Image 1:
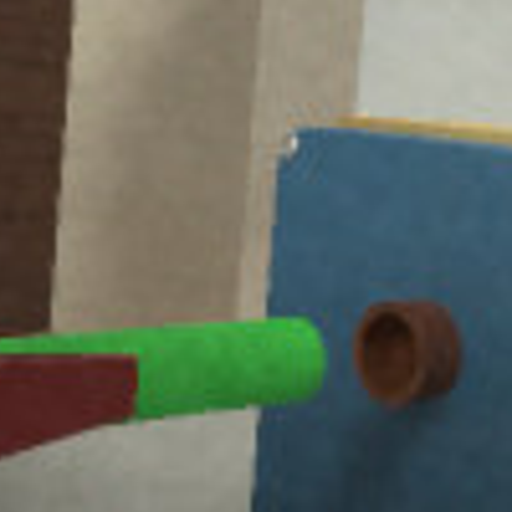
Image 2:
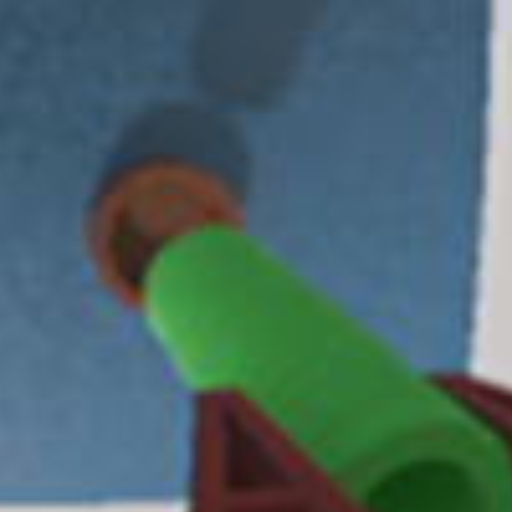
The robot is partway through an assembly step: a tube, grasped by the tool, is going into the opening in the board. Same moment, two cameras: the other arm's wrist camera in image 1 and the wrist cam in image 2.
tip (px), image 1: [296, 358]
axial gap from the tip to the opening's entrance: 25.5 mm
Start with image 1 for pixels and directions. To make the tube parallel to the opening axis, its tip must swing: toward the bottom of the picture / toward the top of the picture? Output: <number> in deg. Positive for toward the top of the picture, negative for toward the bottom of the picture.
0
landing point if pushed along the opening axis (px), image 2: [172, 247]
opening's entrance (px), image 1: [388, 353]
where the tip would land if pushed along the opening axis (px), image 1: [387, 349]
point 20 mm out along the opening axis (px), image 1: [318, 361]
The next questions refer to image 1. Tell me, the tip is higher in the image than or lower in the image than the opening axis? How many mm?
0.9 mm higher
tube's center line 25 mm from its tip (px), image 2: [264, 352]
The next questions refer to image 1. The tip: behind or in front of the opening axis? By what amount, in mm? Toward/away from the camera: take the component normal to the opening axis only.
0.3 mm behind
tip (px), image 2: [211, 292]
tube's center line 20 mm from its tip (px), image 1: [217, 367]
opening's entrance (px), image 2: [168, 242]
